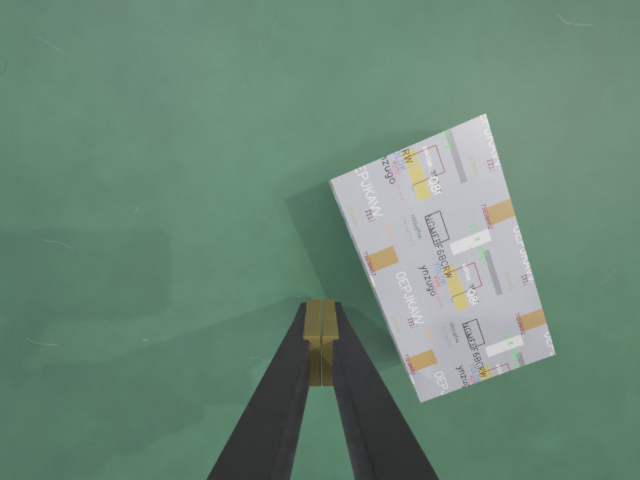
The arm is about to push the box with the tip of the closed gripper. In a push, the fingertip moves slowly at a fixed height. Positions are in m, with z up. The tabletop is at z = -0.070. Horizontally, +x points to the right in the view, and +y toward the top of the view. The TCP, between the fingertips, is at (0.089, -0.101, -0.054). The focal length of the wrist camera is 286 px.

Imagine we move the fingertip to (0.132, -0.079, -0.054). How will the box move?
It slides along with almost no turn.
